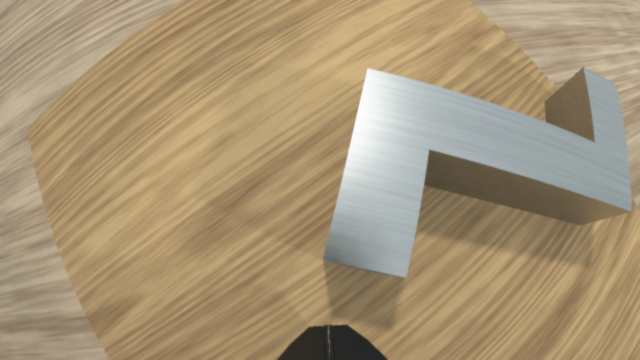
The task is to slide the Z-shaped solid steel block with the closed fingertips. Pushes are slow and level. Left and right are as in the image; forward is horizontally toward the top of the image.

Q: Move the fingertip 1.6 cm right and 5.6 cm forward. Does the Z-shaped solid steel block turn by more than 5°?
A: Yes

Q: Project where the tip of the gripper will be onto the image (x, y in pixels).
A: [374, 179]

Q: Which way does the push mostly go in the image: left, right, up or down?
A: up
